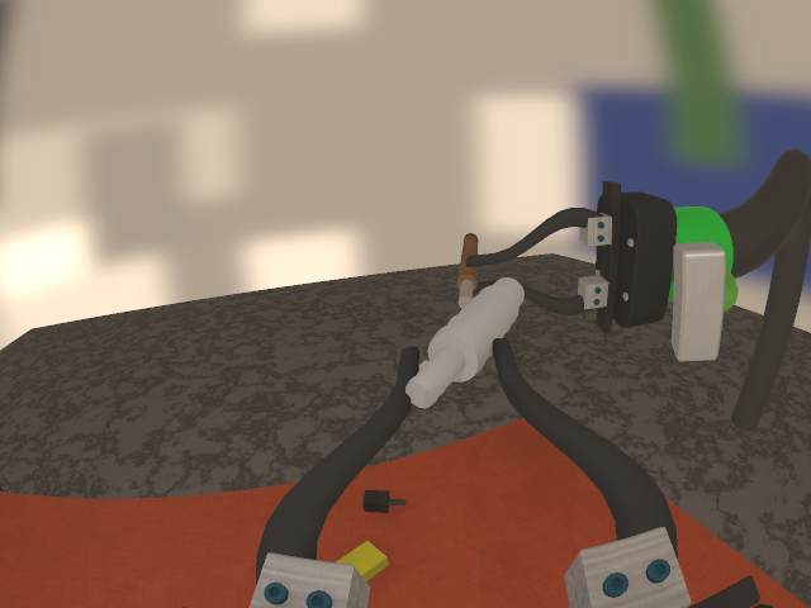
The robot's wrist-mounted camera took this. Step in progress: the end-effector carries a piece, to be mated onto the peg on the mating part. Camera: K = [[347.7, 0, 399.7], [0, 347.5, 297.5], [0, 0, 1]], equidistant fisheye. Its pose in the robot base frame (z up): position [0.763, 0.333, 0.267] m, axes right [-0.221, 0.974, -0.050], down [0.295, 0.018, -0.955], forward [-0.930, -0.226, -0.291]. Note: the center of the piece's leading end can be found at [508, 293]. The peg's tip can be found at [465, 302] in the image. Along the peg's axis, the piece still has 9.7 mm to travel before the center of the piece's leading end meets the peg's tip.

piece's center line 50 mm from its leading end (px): [465, 343]
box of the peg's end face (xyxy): [458, 296, 472, 309]
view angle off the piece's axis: 26 degrees
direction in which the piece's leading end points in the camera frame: [0.54, -0.35, 0.76]
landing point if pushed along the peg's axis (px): [506, 285]
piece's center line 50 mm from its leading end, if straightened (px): [517, 355]
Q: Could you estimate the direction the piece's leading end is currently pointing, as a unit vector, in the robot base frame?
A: [-0.93, 0.35, 0.08]
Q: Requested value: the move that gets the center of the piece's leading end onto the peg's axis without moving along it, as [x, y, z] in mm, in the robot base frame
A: [-1.3, -20.3, -9.8]
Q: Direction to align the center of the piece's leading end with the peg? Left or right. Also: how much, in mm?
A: left, 20.7 mm
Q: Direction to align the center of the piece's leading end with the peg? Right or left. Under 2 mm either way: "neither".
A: left
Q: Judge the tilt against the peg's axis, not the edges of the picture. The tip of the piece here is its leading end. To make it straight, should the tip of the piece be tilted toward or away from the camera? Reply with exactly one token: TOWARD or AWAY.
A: TOWARD
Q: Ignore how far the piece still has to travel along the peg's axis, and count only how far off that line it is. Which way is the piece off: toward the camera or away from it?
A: Toward the camera, 9.0 mm.
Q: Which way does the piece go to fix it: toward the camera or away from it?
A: Away from the camera, 9.0 mm.
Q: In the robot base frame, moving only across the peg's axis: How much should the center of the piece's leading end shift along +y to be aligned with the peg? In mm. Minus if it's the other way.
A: -20.3
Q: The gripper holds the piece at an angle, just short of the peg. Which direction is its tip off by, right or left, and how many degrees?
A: Right, 20 degrees
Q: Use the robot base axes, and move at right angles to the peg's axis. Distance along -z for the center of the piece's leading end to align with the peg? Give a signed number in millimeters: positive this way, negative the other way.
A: 9.8
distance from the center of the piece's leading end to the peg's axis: 22.6 mm
